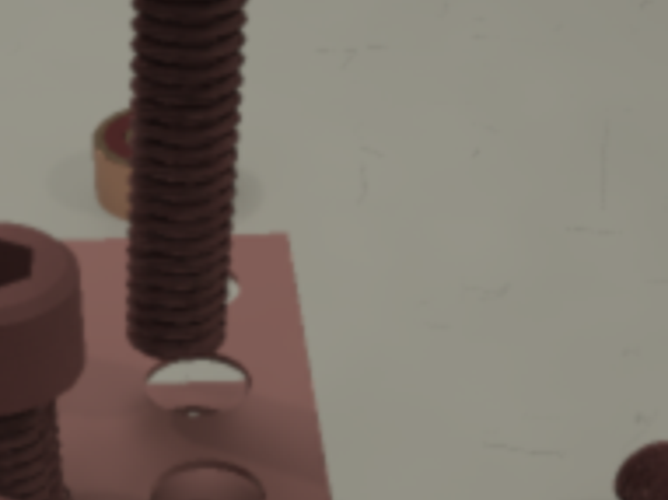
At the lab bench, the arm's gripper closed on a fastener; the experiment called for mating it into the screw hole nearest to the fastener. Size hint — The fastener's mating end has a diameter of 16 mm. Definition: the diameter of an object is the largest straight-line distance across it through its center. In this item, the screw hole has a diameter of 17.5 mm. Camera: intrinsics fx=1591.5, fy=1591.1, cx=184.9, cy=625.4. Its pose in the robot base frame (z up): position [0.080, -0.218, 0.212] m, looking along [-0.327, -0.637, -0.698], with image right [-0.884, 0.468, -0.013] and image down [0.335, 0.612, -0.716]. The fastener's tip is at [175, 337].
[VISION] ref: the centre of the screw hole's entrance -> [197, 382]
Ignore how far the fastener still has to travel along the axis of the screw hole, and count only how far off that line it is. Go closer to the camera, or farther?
Farther.

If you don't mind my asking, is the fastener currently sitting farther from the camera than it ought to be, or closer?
closer
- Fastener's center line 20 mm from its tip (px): [180, 219]
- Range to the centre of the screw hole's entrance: 26.2 cm
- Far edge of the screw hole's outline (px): [197, 351]

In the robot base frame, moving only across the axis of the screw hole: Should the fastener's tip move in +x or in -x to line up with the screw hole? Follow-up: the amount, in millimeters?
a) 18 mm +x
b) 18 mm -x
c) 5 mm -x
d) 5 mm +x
c

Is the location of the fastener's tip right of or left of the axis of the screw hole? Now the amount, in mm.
Left, 3 mm

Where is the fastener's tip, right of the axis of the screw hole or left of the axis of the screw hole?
Left

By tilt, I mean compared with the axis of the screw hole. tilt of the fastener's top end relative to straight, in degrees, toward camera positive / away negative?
-2.8°

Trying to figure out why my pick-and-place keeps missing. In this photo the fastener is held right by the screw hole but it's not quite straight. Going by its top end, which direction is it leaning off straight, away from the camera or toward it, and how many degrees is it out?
Away from the camera, 2.8°
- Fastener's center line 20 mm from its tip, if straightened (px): [173, 222]
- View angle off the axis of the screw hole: 54.5°
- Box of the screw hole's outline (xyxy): [144, 351, 251, 414]

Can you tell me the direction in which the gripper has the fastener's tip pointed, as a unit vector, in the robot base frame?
[0.07, 0.02, -1.00]

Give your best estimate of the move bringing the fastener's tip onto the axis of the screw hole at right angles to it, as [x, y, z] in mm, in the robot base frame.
[-5.2, -2.5, 0.0]

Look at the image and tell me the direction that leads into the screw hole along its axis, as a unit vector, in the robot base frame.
[0.00, 0.00, -1.00]
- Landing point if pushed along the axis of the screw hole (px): [176, 399]

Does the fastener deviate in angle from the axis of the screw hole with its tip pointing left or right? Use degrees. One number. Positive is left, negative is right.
3.1

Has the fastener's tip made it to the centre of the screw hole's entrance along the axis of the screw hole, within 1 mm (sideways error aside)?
No
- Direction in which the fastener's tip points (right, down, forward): [-0.04, 0.75, 0.66]
